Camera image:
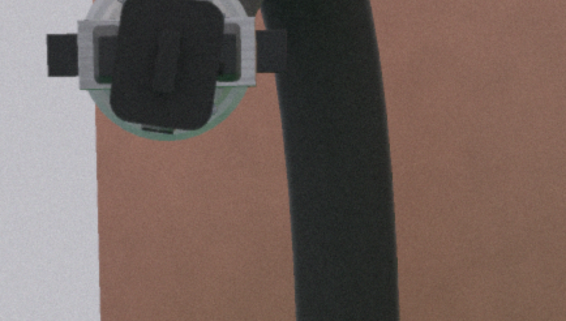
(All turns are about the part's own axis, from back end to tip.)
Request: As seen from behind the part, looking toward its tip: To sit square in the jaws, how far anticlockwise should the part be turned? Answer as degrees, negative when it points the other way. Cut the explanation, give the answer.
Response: -9
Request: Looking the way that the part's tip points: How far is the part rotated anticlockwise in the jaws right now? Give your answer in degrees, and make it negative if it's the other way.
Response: 9
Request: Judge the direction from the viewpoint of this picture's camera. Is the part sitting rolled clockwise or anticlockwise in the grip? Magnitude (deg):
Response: 9° clockwise
